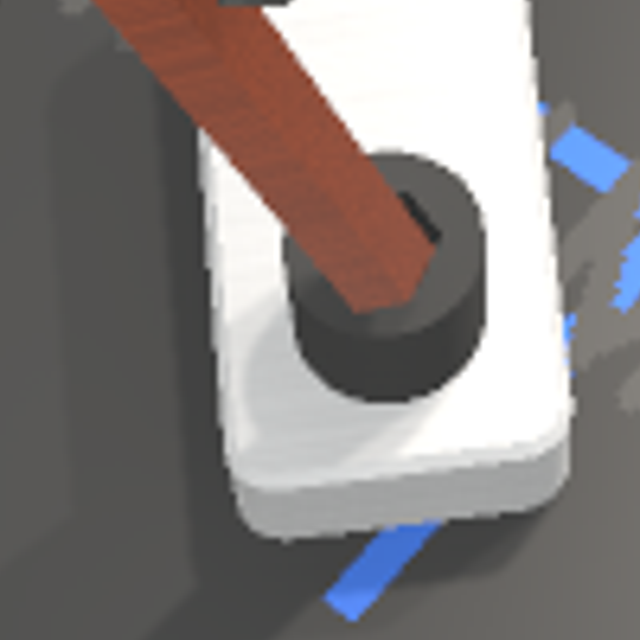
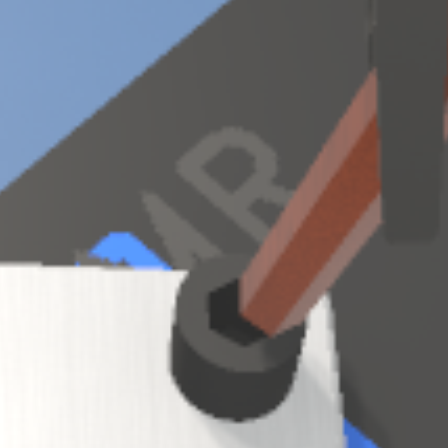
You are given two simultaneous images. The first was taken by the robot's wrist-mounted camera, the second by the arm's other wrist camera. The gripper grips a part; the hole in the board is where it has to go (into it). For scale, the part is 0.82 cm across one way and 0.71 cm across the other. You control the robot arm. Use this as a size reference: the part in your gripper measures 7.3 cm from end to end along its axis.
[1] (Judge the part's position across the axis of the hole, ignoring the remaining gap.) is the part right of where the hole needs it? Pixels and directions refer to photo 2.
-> yes
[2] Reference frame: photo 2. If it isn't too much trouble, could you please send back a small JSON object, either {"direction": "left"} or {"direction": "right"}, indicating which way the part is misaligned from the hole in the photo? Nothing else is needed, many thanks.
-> {"direction": "right"}
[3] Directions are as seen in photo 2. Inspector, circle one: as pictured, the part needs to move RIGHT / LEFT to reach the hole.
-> Left
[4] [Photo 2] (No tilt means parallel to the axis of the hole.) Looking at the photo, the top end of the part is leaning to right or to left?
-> right
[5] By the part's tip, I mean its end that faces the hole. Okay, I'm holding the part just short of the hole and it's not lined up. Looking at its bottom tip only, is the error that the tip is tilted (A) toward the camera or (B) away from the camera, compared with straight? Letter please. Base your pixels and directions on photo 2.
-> B
